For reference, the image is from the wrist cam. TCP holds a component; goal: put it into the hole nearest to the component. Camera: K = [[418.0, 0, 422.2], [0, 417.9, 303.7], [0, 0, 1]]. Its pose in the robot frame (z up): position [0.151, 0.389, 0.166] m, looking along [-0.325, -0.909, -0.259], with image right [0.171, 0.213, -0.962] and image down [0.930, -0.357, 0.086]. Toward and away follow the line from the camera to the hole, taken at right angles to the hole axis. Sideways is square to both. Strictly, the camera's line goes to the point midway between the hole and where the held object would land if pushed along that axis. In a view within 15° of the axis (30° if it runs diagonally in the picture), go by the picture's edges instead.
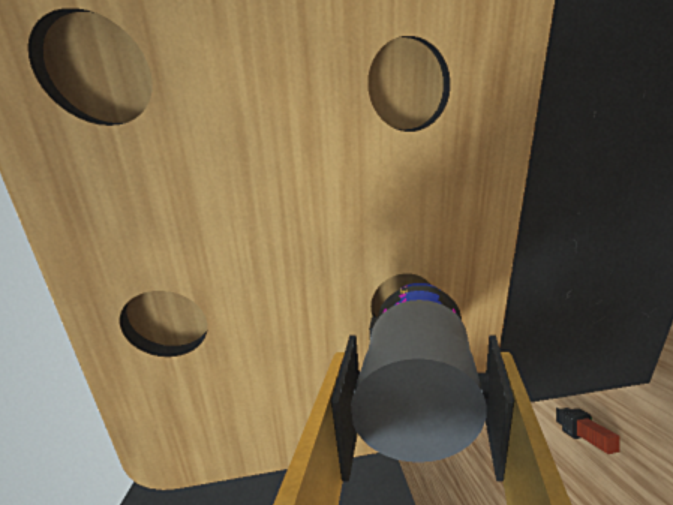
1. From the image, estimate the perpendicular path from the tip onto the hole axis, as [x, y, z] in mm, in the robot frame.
[-0.8, 0.9, 4.7]

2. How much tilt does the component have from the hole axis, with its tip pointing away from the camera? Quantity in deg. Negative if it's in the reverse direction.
7

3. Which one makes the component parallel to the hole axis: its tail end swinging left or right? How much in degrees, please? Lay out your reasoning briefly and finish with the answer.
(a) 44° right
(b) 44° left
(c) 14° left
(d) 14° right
Tip at (419, 310)
30 mm back along its center line: (419, 366)
If it were straight, that would be at (450, 364)
The difference has a component of 28.3 px left
At about 3.86 px/mm, that's 28.3 / 3.86 = 7.3 mm
Its tail end leans asin(7.3 / 30) = 14° that way, so its tip points right
Final answer: d

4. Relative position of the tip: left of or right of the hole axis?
Right

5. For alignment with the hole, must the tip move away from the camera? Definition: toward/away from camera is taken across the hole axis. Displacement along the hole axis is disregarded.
No

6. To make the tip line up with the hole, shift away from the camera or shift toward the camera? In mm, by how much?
Toward, 3.1 mm

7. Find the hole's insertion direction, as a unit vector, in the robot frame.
[-0.75, -0.66, 0.00]

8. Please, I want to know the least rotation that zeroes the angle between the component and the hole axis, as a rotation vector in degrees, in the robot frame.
[-10, 12, 0]
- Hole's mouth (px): (403, 304)
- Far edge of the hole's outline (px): (416, 328)
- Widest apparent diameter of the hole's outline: 67 px
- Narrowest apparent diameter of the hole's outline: 57 px
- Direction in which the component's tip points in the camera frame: [0.00, -0.47, 0.88]
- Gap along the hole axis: 2.7 mm
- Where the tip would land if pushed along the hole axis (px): (417, 306)
